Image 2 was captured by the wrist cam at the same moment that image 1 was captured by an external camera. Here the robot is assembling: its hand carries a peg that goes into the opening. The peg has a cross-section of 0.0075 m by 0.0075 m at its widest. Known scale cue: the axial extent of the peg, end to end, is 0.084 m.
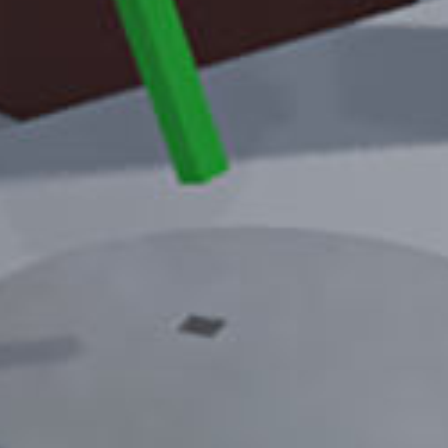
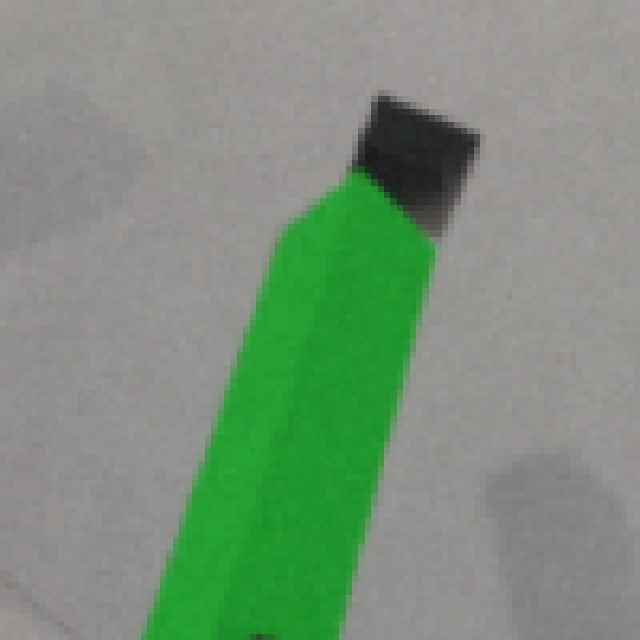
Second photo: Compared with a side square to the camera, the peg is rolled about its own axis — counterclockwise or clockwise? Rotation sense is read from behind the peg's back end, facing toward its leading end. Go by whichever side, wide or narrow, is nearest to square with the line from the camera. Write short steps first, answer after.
Across its leading end, its midline runs from (318, 200) to (398, 277)
Square to the camera, that would run from (304, 222) to (413, 256)
So it's rolled about 30° clockwise
Answer: clockwise

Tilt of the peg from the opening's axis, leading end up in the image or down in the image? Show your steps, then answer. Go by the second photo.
Leading end at (358, 239)
30 mm back along its center line: (278, 508)
If it were straight, that would be at (341, 342)
The difference has a component of 174.9 px down in the image
At about 17.33 px/mm, that's 174.9 / 17.33 = 10.1 mm
Its back end leans asin(10.1 / 30) = 20° that way, so its leading end points up in the image
Answer: up

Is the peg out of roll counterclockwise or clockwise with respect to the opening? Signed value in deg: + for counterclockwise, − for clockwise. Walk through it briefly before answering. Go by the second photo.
Across its leading end, its midline runs from (318, 200) to (398, 277)
Matched to the opening, that would run from (305, 217) to (411, 260)
So it's rolled about 25° clockwise
Answer: -25

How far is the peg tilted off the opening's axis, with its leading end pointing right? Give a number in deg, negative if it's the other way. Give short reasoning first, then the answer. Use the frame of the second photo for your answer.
Leading end at (358, 239)
30 mm back along its center line: (278, 508)
If it were straight, that would be at (341, 342)
The difference has a component of 69.0 px left
At about 17.79 px/mm, that's 69.0 / 17.79 = 3.9 mm
Its back end leans asin(3.9 / 30) = 7° that way, so its leading end points right
Answer: 7
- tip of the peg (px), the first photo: (205, 177)
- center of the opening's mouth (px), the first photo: (200, 325)
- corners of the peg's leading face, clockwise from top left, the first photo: (179, 185), (207, 170), (230, 169), (203, 184)
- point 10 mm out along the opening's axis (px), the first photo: (201, 279)
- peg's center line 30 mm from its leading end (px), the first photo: (156, 37)
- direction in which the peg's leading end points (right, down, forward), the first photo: [0.31, 0.94, 0.12]
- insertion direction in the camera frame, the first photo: [-0.04, 0.97, 0.23]
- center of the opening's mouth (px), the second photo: (410, 167)
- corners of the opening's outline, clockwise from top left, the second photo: (379, 93), (483, 137), (441, 240), (338, 198)
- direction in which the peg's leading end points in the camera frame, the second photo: [0.11, -0.66, 0.74]
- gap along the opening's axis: 30.5 mm
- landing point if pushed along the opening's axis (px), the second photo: (371, 163)
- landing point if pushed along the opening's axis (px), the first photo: (202, 319)

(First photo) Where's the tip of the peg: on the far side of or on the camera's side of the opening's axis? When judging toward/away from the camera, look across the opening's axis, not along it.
far side
